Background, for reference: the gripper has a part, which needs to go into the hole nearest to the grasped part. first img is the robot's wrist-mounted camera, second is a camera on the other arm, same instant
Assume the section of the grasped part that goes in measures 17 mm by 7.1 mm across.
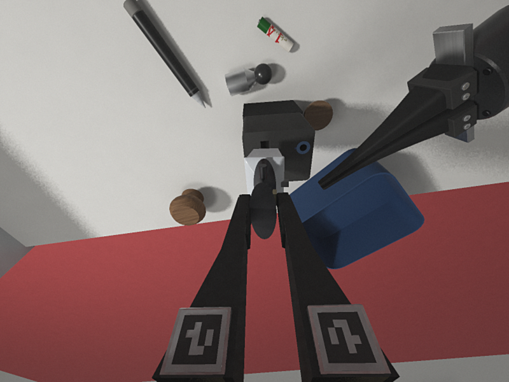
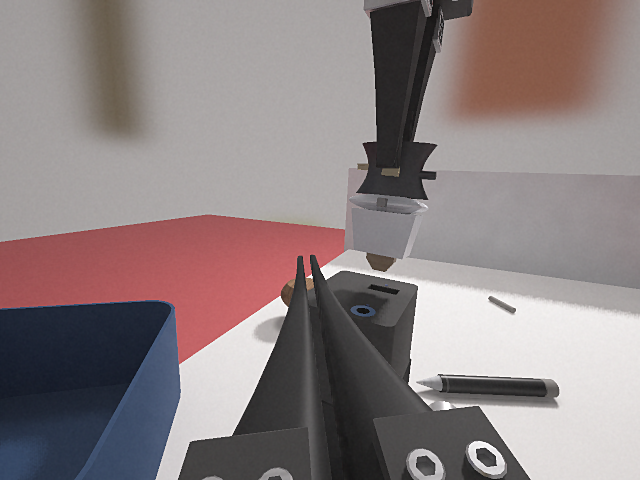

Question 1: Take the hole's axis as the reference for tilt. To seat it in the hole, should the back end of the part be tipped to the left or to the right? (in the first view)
right
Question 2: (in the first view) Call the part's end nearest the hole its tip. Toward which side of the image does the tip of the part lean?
Right
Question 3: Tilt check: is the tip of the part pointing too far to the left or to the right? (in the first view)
right
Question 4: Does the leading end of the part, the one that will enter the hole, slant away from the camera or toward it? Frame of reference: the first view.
away
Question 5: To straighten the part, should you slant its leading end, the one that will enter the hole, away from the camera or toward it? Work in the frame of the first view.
toward
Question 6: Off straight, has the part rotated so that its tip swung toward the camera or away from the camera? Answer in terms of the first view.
Away from the camera
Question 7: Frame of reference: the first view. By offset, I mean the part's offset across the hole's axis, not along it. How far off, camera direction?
3 mm too far from the camera.
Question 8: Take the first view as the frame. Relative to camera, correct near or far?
Near
